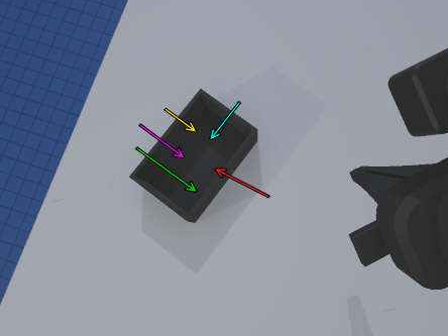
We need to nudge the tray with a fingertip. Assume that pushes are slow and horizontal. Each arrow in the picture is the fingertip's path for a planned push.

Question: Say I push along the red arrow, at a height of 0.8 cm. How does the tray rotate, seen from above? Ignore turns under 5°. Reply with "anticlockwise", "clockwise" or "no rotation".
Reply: no rotation
